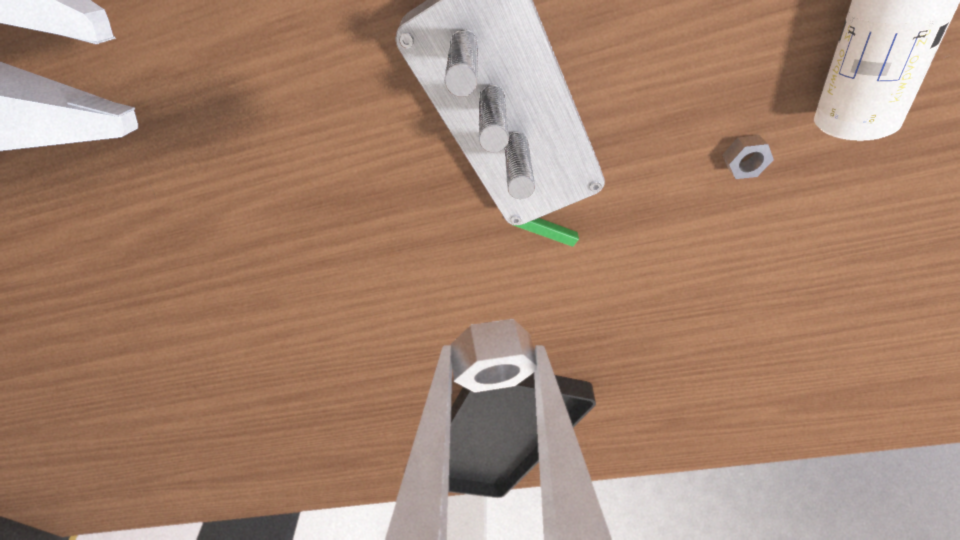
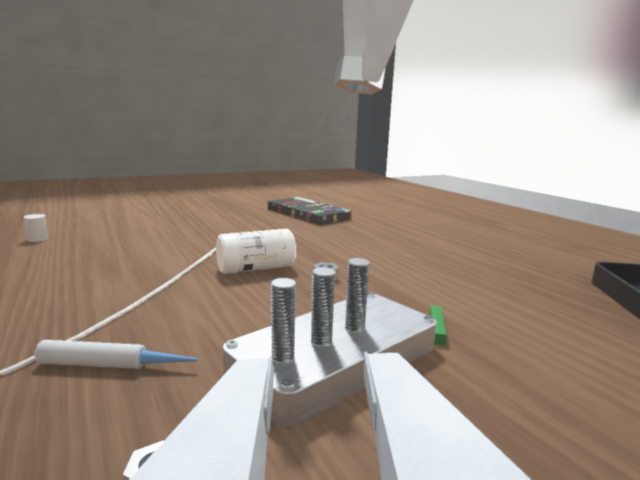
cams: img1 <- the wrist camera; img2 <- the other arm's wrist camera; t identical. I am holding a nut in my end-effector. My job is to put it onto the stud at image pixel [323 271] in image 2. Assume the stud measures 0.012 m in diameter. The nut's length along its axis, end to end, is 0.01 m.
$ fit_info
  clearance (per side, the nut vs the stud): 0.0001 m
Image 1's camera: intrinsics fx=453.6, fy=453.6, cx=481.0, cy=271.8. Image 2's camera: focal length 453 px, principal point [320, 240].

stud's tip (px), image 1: [493, 139]
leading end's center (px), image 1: [489, 339]
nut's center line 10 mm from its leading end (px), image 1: [497, 373]
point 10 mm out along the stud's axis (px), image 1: [494, 152]
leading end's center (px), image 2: [357, 87]
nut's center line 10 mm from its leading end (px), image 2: [360, 65]
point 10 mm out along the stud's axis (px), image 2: [324, 252]
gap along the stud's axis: 88.2 mm
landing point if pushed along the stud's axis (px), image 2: [347, 271]
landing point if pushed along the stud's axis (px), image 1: [486, 165]
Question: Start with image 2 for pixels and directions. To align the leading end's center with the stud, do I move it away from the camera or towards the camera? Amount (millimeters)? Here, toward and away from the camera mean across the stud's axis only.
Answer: towards, 0.8 mm
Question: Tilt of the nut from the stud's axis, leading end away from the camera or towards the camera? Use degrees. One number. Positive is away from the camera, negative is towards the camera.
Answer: -13
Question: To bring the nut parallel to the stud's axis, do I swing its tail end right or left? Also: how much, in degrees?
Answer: left, 7°
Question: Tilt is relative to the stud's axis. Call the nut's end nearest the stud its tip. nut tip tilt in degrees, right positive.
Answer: -7
